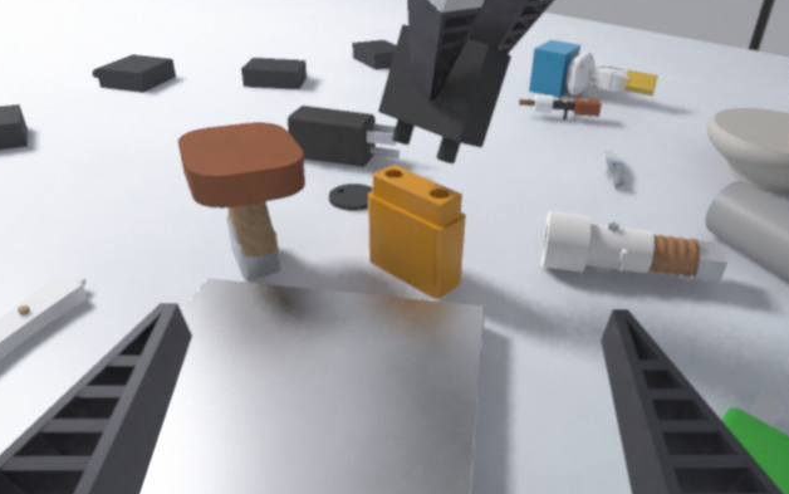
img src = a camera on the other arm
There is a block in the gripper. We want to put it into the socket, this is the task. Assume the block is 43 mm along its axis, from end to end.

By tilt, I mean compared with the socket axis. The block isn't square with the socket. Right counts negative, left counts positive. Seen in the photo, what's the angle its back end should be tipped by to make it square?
14.8°

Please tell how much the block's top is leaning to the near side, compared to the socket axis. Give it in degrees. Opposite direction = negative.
-17.3

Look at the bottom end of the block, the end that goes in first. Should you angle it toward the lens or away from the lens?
away

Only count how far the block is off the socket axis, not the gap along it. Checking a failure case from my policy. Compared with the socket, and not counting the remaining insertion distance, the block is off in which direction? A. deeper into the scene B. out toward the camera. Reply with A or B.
B

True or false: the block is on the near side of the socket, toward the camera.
True

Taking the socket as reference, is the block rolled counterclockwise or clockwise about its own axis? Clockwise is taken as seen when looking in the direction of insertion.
clockwise
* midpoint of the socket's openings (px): [416, 183]
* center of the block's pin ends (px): [421, 151]
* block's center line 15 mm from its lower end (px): [433, 113]
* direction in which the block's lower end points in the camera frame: [-0.30, 0.93, 0.21]
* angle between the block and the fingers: 34.0 degrees
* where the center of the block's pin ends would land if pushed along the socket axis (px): [420, 187]
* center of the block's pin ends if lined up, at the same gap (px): [417, 148]
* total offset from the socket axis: 4 mm
